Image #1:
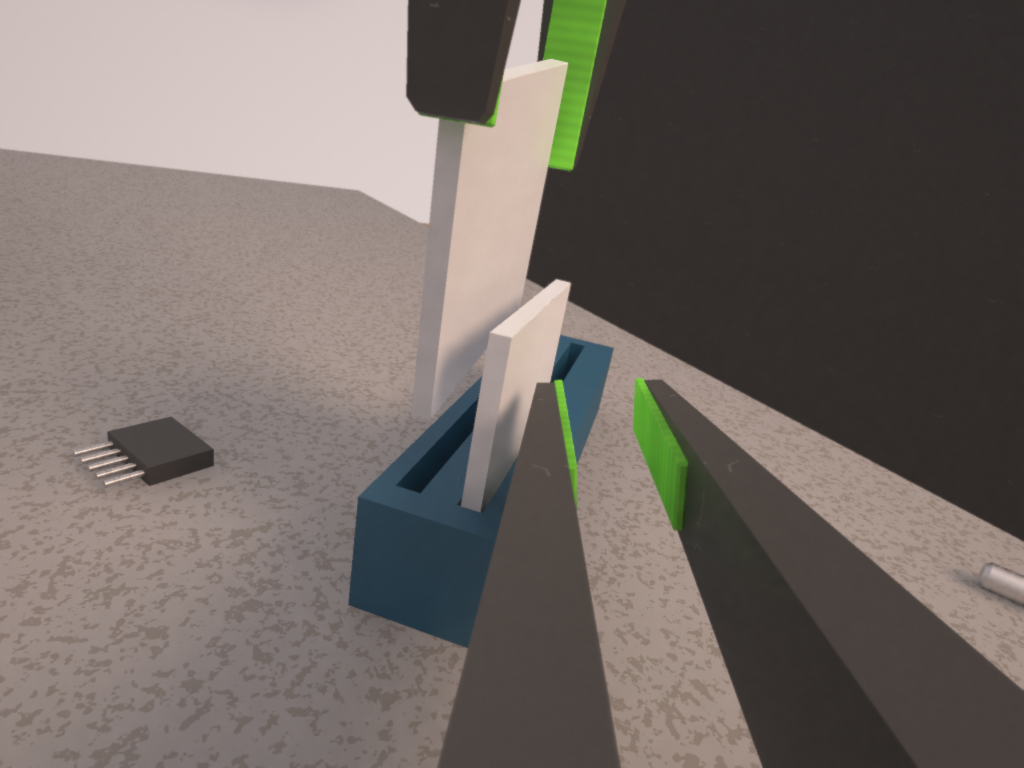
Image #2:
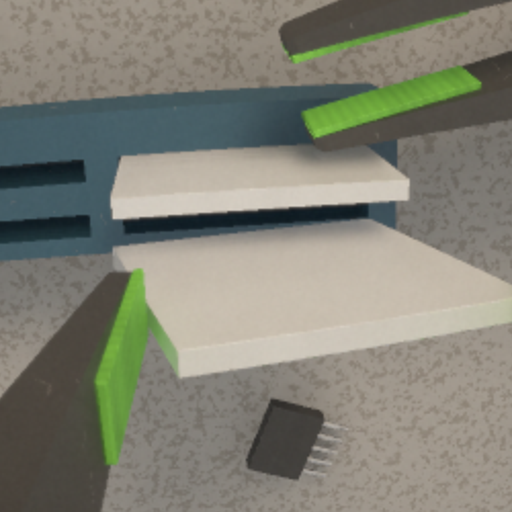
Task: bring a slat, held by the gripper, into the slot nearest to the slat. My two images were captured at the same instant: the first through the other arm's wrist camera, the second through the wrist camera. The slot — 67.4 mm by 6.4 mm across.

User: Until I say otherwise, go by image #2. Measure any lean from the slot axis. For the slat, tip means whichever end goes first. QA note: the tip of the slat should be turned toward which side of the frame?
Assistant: Right

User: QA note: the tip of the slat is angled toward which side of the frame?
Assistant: Left

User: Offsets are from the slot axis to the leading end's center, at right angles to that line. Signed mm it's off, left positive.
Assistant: 2 mm

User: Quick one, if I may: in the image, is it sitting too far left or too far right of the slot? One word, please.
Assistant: left
